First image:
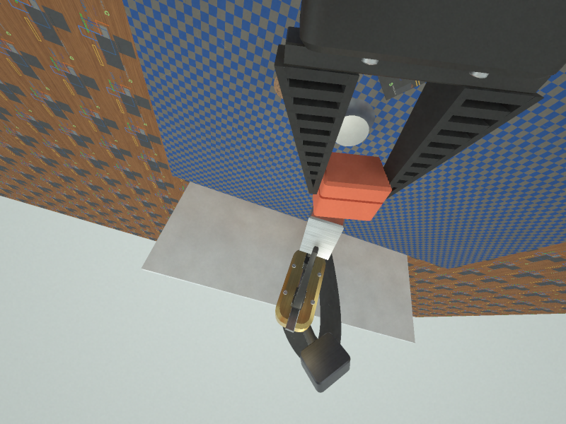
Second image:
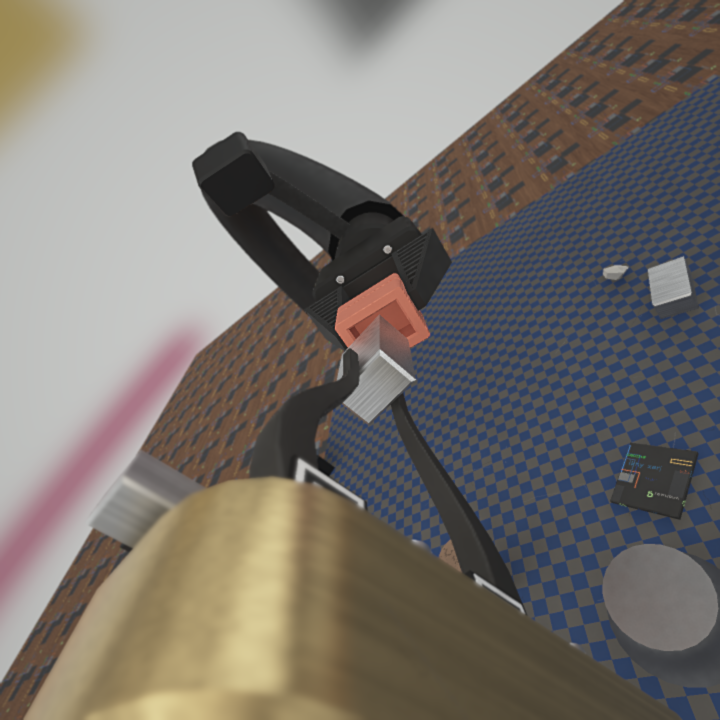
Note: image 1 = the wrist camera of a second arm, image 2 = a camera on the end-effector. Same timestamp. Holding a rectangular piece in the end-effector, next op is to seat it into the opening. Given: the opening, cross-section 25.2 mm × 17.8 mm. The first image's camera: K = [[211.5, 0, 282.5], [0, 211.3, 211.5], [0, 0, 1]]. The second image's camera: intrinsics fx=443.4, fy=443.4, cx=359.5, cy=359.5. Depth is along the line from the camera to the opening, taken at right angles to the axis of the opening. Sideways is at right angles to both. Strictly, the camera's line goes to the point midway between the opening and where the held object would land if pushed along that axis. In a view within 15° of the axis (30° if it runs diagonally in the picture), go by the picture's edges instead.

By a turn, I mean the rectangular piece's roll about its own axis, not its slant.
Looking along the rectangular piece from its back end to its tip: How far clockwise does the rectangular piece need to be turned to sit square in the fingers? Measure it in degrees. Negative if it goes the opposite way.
0
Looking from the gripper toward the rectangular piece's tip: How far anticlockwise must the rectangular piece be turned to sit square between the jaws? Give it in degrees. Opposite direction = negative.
0
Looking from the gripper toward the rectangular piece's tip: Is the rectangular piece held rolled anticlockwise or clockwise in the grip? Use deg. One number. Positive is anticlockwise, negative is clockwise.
0
